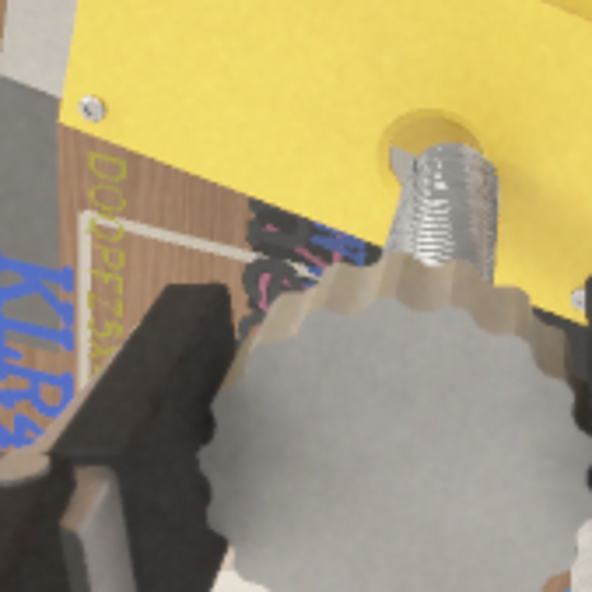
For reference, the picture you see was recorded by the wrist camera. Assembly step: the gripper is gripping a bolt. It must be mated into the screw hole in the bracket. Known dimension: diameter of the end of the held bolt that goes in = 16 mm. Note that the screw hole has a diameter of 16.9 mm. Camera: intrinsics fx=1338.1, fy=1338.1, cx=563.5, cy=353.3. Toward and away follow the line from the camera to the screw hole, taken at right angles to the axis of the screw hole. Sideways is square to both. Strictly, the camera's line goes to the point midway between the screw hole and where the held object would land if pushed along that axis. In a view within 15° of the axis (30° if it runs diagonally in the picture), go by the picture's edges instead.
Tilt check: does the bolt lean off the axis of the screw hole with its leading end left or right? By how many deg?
3° left
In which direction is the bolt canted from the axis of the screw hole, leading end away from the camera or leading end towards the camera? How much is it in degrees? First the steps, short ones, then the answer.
Leading end at (452, 186)
50 mm back along its center line: (433, 291)
If it were straight, that would be at (383, 358)
The difference has a component of 74.1 px towards the camera
At about 5.97 px/mm, that's 74.1 / 5.97 = 12.4 mm
Its tail end leans asin(12.4 / 50) = 14° that way, so its leading end points away from the camera
So: 14° away
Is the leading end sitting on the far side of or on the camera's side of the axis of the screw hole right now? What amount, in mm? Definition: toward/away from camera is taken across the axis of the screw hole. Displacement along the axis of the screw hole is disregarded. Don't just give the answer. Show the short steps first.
Leading end at (452, 186), screw hole at (436, 165)
Gap along the axis ≈ 3.8 mm
Pushed straight in, it lands at (456, 176)
Its miss has a component of 1.9 px away from the camera
Scale that way ≈ 5.15 px/mm
Offset = 1.9 / 5.15 = 0.4 mm
So: 0.4 mm to the far side
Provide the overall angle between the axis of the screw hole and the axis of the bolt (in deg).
15
